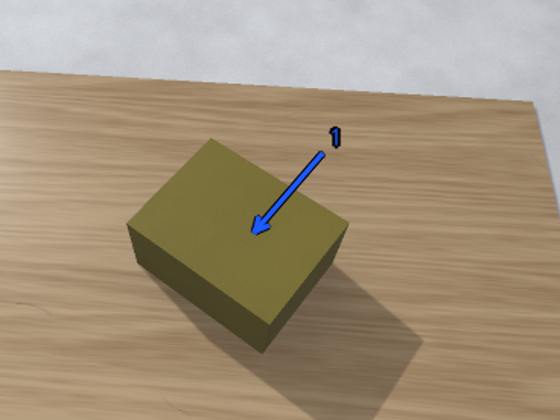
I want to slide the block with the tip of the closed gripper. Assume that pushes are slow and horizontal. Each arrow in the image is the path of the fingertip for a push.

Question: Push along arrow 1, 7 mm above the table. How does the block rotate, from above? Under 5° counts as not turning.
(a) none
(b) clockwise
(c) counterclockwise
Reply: a
